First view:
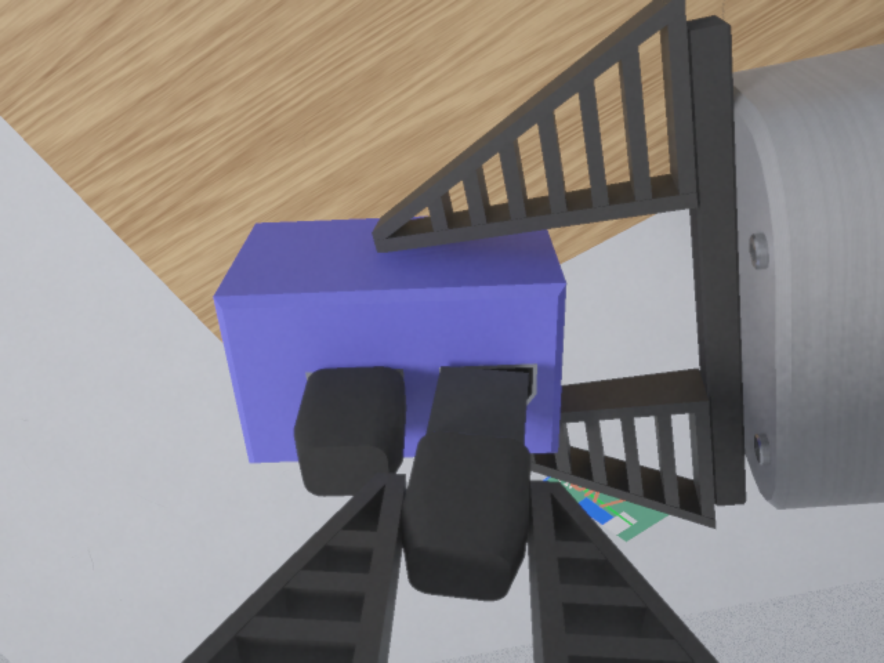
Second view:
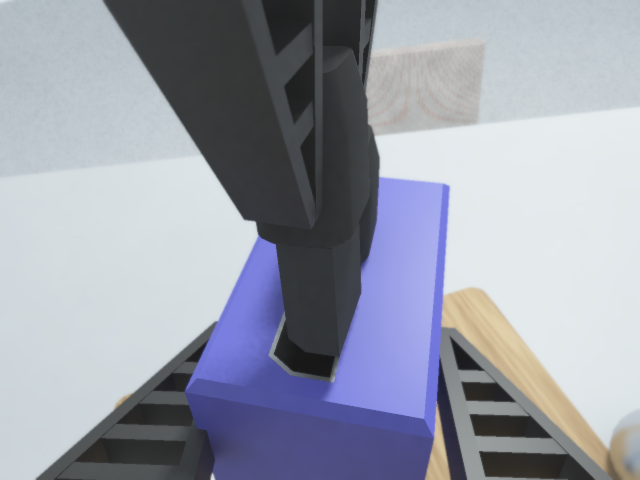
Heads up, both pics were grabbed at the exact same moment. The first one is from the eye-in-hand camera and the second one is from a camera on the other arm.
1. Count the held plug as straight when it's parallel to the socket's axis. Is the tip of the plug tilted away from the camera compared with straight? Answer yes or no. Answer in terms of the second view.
no

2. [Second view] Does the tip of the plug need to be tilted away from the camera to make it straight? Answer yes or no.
yes

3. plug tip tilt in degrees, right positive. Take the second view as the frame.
2

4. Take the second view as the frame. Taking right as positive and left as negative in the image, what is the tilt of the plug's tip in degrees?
2°

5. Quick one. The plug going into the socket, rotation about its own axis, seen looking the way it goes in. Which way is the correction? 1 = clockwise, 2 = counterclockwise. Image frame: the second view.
2

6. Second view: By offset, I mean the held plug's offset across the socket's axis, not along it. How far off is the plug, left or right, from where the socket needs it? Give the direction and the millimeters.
2.0 mm right
